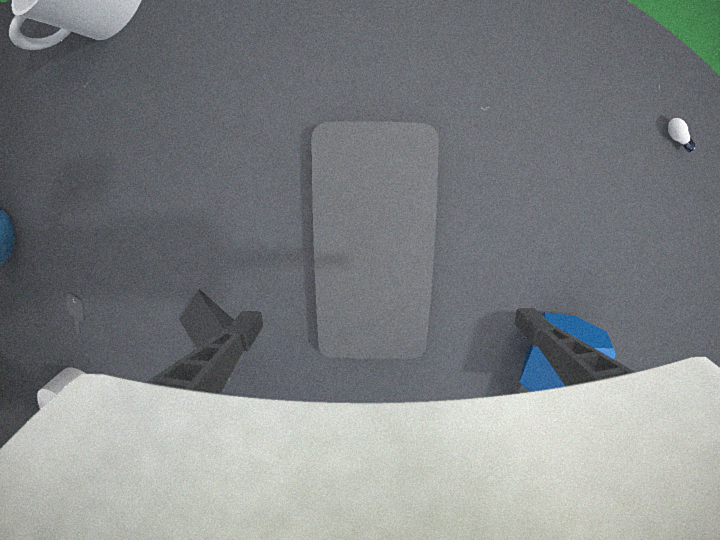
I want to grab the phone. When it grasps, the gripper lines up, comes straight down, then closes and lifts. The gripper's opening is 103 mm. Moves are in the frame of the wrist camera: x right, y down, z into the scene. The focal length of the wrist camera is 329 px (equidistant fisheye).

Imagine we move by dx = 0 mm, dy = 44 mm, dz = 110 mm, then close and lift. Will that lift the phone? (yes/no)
no
